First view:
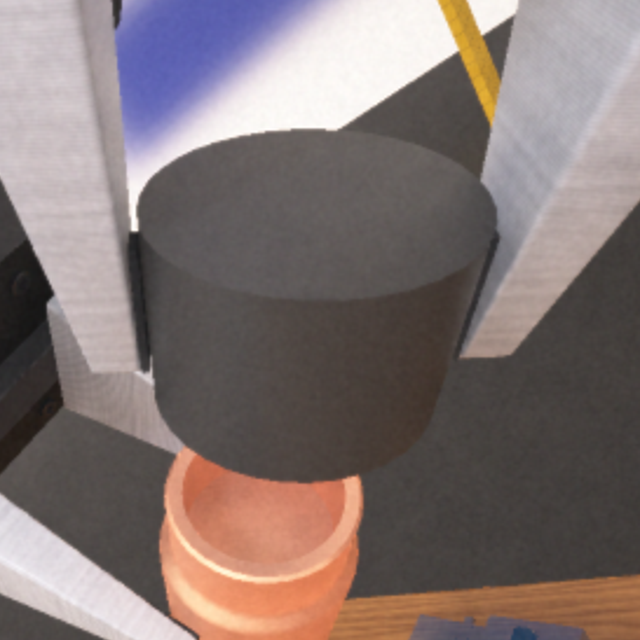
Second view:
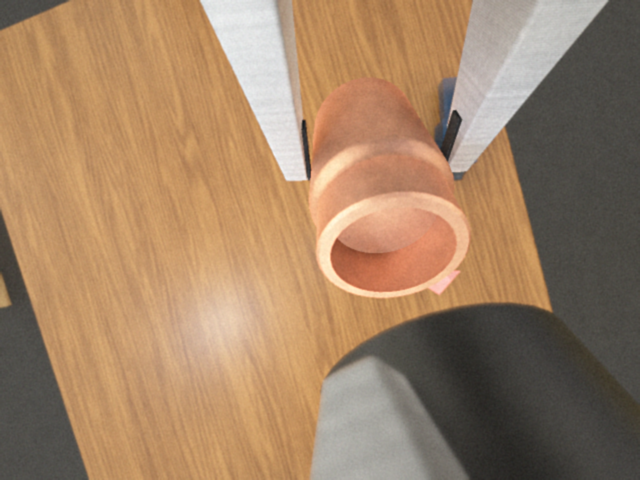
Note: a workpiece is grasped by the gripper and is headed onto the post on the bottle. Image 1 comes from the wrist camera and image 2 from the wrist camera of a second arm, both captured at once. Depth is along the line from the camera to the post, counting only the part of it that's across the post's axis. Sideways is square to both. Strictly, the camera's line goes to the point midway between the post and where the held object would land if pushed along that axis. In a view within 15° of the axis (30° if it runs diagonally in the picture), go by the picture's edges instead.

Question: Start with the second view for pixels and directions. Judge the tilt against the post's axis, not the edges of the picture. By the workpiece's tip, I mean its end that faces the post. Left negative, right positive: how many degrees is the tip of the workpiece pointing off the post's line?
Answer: -9°
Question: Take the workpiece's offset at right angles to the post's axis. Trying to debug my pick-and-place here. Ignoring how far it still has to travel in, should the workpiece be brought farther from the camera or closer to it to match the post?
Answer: Closer
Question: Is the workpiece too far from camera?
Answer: Yes
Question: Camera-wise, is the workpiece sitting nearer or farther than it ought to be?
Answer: farther
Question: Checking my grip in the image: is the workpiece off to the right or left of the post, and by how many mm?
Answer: Right, 2.4 mm
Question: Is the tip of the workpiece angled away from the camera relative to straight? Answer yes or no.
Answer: yes
